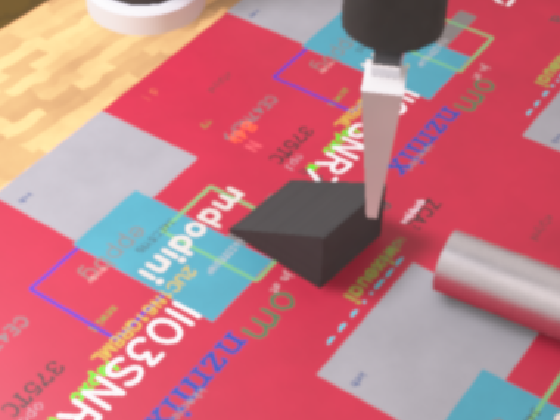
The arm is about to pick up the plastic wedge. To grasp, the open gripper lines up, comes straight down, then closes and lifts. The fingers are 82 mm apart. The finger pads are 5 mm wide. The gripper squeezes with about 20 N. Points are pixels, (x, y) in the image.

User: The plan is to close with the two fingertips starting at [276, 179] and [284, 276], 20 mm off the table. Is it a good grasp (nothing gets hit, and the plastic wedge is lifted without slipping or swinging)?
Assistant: No
